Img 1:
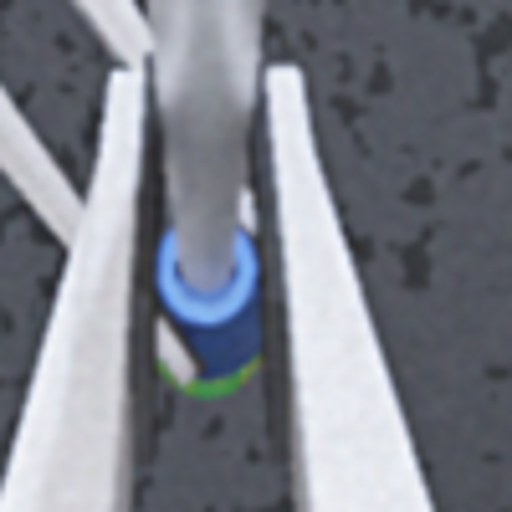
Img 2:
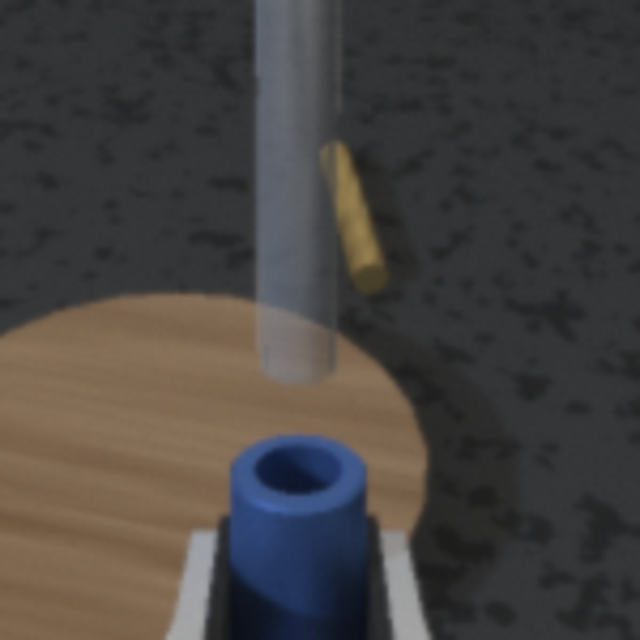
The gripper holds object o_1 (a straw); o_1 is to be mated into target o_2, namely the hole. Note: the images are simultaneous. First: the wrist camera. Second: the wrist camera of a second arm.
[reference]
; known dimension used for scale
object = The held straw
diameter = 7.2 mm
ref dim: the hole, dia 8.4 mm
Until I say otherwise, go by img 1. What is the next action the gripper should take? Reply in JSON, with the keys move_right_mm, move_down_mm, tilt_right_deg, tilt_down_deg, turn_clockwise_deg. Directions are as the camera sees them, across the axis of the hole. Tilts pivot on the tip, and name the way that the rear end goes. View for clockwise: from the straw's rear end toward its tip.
{"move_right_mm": 0.0, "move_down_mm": 0.0, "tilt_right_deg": 0, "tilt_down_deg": 0, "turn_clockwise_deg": 0}
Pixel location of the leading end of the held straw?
(206, 258)
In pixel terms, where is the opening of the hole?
(206, 268)
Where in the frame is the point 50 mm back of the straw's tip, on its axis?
(206, 197)
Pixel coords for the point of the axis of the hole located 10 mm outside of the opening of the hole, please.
(206, 258)
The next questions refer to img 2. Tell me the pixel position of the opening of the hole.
(298, 469)
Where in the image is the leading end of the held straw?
(298, 365)
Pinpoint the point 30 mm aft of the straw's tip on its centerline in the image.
(297, 50)
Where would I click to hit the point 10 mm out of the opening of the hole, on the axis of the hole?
(298, 369)
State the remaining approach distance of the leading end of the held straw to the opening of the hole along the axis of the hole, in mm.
10.4 mm
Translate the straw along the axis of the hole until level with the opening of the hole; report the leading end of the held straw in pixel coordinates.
(298, 468)
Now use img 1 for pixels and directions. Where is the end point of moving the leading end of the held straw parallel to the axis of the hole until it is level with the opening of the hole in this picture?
(206, 268)
